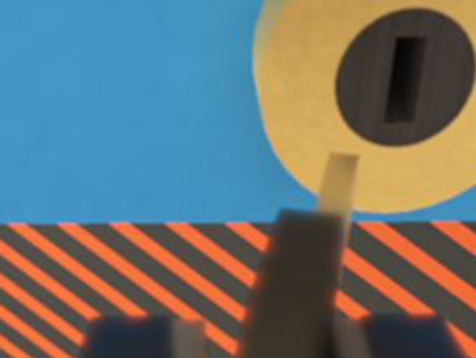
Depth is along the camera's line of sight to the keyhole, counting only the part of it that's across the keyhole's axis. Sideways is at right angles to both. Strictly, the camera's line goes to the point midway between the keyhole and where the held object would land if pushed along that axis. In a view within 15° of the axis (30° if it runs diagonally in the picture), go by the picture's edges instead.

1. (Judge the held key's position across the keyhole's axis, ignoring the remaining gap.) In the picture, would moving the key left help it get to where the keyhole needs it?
No
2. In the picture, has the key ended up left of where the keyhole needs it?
Yes
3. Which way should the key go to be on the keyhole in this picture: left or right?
right
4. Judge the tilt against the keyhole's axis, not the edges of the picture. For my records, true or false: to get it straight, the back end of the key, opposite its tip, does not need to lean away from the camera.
False
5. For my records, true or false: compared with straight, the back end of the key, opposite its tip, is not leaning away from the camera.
True
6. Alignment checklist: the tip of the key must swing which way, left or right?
left
